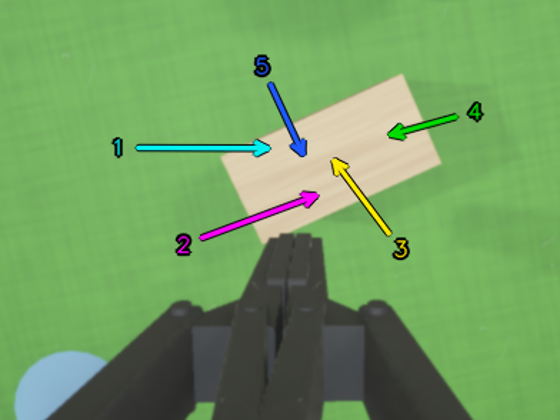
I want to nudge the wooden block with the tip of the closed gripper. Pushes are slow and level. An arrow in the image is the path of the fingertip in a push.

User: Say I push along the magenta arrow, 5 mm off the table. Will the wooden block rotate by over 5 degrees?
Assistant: Yes.

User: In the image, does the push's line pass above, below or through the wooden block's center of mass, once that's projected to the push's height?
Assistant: Below it

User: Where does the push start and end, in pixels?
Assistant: From [201, 237] to [315, 195]
